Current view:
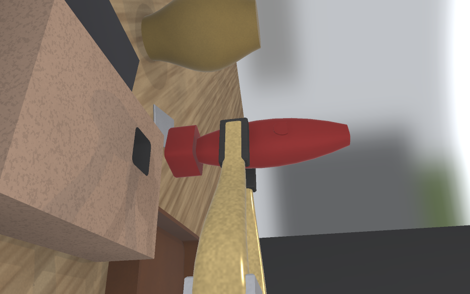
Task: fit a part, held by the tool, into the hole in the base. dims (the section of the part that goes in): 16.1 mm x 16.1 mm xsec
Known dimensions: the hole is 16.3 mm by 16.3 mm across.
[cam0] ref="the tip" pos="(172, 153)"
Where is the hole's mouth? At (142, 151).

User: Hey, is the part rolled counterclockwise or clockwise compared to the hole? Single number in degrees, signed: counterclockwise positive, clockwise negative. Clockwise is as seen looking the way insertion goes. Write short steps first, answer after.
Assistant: Across its tip, its midline runs from (169, 167) to (174, 139)
Matched to the hole, that would run from (171, 170) to (173, 136)
So it's rolled about 16° clockwise
=> -16

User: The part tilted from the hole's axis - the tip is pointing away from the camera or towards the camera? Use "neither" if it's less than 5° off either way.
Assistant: neither

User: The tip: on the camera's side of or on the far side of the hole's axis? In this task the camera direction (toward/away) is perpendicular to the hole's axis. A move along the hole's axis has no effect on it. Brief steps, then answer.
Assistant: Tip at (172, 153), hole at (142, 151)
Gap along the axis ≈ 11.9 mm
Pushed straight in, it lands at (144, 155)
Its miss has a component of 2.0 px away from the camera
Scale that way ≈ 0.97 px/mm
Offset = 2.0 / 0.97 = 2.1 mm
=> Far side

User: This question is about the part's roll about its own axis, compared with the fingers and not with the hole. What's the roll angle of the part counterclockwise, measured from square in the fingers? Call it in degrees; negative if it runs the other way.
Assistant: -8
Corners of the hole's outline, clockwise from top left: (136, 124), (151, 143), (148, 177), (131, 161)
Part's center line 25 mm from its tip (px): (231, 146)
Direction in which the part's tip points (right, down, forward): [-0.99, 0.10, 0.12]
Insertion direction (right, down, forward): [-0.99, 0.09, 0.13]
